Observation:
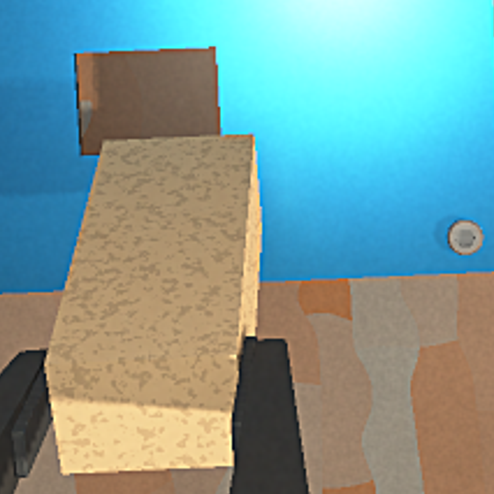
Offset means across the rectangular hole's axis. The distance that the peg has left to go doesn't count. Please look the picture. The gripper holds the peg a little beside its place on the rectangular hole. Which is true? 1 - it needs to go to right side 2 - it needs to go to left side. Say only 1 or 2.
2

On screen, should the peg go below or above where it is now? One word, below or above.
above

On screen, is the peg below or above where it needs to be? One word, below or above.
below

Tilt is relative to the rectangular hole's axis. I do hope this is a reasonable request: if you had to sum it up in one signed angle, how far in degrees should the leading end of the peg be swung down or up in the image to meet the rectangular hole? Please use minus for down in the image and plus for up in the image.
-22°
